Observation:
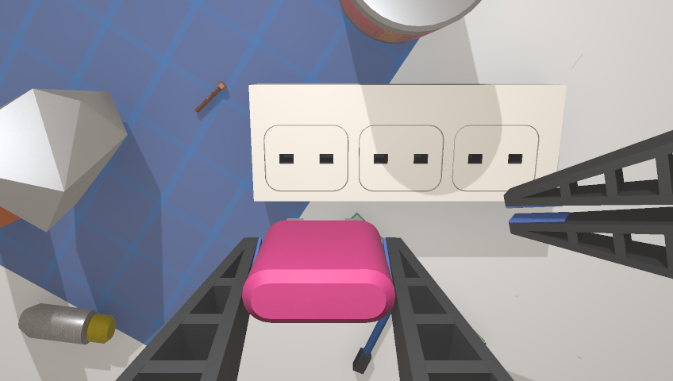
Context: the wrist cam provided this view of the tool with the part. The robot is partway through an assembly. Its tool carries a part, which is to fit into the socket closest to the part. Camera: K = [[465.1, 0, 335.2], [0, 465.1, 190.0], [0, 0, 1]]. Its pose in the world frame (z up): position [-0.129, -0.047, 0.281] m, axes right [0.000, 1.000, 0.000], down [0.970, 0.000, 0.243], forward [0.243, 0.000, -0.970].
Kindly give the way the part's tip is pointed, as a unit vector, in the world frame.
[0.00, 0.00, -1.00]

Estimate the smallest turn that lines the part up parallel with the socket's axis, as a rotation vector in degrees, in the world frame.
[0, 0, 0]

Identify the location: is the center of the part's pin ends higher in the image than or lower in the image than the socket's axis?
Lower

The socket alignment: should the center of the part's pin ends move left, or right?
Left

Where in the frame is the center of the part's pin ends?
(324, 222)

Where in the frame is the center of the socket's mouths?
(306, 158)

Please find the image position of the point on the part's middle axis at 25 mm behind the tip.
(322, 246)

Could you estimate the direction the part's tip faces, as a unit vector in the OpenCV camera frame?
[0.00, -0.24, 0.97]

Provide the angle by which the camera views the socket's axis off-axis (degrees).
11

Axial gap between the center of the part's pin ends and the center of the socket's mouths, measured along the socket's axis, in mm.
Unclear when looking along the axis: probably 60 to 87 mm. A side view would help.

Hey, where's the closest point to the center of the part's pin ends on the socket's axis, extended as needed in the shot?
(293, 197)

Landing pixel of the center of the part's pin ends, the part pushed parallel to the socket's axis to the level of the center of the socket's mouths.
(327, 177)

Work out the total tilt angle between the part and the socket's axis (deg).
0
